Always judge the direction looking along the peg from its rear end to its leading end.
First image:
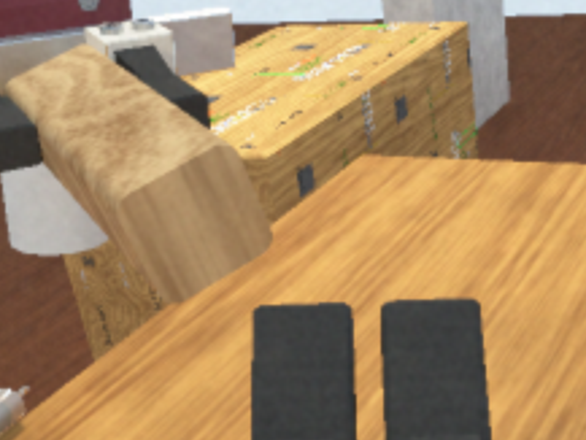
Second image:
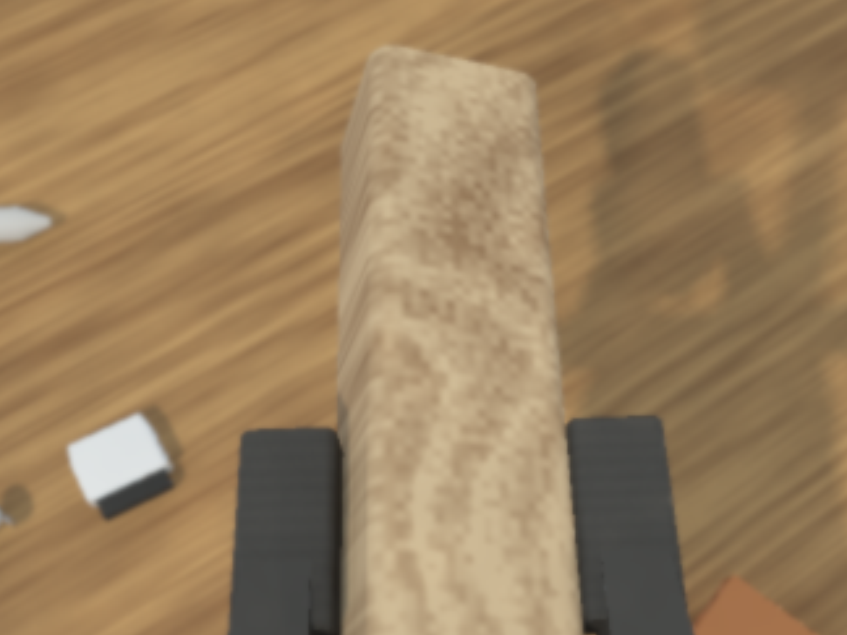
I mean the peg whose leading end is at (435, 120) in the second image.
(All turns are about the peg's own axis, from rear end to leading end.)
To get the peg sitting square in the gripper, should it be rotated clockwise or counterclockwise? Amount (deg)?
Counterclockwise, 18°
